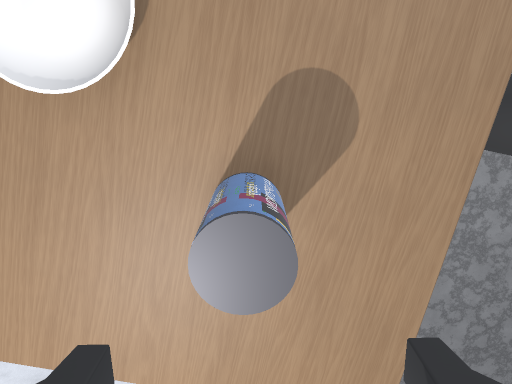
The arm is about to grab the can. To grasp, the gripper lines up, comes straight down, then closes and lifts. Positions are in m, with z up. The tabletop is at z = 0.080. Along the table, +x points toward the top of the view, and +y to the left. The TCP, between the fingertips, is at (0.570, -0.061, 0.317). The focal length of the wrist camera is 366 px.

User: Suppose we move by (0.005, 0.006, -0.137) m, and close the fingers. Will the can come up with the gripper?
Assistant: No

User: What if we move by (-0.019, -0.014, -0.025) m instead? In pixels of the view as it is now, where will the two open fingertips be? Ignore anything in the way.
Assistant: (184, 361) and (411, 356)

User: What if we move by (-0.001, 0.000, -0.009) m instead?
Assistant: (123, 349) and (392, 343)

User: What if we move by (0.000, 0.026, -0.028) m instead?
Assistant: (67, 310) and (299, 305)
